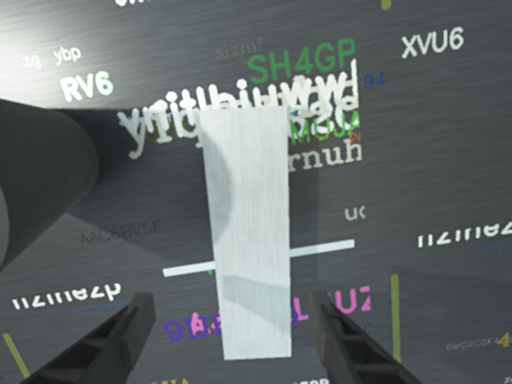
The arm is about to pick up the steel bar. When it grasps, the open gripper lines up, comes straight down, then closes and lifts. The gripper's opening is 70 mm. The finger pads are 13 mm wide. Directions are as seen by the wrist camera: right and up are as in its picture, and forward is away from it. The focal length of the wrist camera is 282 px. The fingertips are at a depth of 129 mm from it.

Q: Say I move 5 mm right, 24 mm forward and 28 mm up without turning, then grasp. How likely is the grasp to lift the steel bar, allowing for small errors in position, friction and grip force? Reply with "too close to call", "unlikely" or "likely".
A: too close to call

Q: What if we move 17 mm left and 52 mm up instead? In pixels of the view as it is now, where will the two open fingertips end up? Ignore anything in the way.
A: (116, 193) and (270, 191)

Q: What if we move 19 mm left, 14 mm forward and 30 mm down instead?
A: (127, 354) and (266, 352)

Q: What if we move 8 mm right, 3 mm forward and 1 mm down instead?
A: (173, 304) and (323, 302)

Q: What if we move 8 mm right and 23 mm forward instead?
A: (184, 289) and (314, 287)

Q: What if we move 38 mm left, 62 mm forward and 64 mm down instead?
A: (131, 364) and (235, 362)

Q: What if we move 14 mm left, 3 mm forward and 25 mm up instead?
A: (126, 249) and (276, 248)

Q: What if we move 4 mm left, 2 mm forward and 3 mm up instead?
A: (146, 299) and (298, 297)

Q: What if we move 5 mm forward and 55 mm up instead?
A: (158, 185) and (306, 184)
